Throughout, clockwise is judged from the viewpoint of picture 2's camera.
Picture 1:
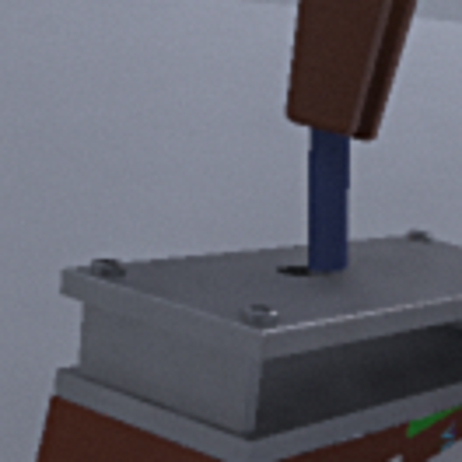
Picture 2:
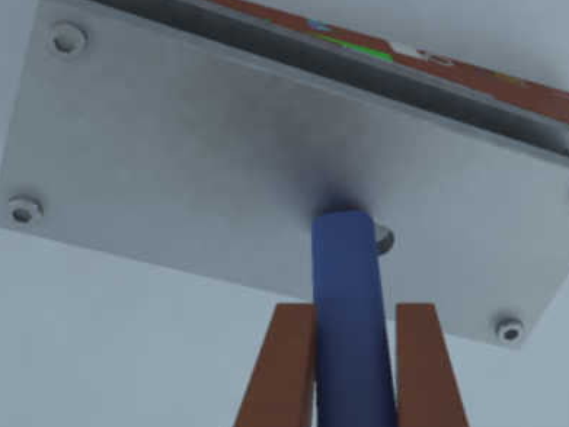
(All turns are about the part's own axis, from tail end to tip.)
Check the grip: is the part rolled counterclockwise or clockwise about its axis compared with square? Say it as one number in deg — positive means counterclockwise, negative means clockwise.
4
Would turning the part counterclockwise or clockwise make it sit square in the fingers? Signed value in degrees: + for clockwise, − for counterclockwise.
4
